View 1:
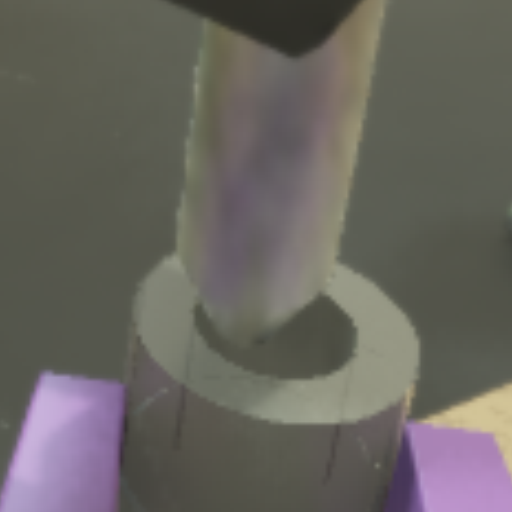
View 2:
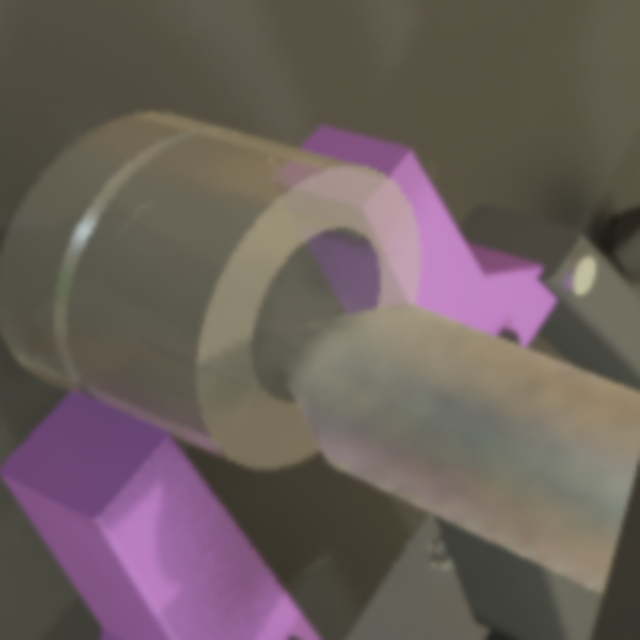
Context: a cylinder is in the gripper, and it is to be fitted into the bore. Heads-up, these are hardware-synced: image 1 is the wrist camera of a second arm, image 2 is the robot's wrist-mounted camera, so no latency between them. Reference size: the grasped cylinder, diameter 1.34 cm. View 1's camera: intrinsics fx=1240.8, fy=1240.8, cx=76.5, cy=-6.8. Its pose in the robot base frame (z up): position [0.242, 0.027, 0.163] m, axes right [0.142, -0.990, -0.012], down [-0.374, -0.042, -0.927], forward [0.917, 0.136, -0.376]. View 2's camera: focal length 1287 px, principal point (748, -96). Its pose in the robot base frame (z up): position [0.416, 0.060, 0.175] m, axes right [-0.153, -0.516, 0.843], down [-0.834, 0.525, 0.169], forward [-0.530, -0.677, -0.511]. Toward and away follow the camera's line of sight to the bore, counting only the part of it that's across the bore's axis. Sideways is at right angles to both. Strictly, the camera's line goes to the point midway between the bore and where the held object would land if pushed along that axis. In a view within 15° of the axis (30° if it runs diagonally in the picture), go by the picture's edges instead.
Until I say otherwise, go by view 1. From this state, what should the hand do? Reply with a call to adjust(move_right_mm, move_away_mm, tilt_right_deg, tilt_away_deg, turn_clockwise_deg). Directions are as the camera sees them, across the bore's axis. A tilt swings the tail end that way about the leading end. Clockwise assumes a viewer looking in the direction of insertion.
adjust(2.7, 1.8, 0, 4, 0)
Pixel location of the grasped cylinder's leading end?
(242, 325)
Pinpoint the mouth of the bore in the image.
(275, 323)
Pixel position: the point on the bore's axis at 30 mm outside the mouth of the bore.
(330, 16)
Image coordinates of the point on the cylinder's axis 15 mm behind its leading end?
(265, 185)
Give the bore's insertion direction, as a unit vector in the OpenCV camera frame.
[-0.09, 0.92, 0.39]
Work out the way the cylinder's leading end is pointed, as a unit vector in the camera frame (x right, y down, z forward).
[-0.06, 0.89, 0.45]
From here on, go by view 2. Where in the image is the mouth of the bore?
(320, 313)
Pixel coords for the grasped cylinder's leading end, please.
(305, 353)
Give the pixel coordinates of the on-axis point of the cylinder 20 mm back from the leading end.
(498, 436)
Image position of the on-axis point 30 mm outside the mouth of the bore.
(617, 416)
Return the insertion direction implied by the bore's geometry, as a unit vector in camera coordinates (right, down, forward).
[-0.89, -0.12, 0.44]
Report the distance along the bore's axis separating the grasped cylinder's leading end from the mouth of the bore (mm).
0.3
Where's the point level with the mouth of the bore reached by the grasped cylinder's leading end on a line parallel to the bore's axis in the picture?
(302, 352)
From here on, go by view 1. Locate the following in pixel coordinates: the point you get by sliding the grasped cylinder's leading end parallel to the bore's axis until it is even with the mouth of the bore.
(242, 329)
